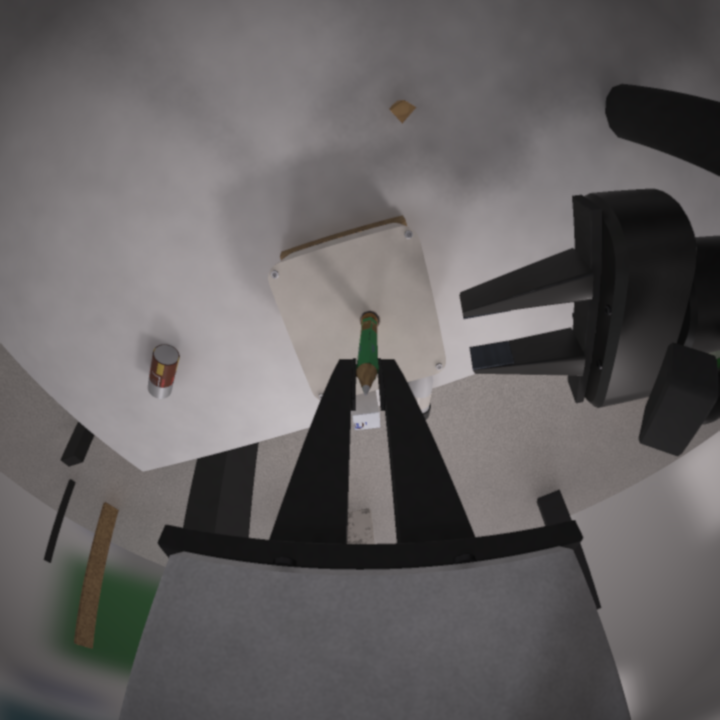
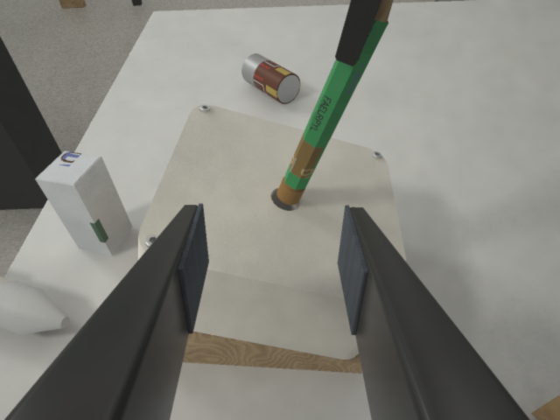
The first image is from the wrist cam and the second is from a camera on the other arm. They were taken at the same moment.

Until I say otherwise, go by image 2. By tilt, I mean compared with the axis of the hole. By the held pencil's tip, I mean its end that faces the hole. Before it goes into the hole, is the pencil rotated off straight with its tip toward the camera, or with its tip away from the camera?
It's rotated with its tip toward the camera.
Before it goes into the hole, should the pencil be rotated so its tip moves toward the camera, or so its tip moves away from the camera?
It should be rotated so its tip moves away from the camera.
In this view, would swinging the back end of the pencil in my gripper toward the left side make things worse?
No
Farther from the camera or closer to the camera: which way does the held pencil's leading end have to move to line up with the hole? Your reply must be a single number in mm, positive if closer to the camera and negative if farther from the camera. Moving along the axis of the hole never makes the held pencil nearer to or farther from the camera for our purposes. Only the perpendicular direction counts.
+0.5
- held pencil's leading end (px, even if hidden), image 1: (369, 320)
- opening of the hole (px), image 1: (370, 320)
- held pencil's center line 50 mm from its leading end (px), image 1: (367, 352)
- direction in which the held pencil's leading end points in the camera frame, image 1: [0.04, -0.40, 0.92]
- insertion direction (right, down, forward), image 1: [0.00, -0.44, 0.90]
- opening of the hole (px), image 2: (286, 198)
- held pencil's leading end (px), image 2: (287, 197)
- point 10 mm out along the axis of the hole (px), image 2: (293, 180)
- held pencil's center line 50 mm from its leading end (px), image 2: (340, 85)
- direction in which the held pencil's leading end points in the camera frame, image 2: [-0.31, 0.67, 0.68]
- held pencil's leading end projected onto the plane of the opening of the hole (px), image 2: (287, 198)
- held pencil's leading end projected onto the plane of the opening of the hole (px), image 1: (369, 319)
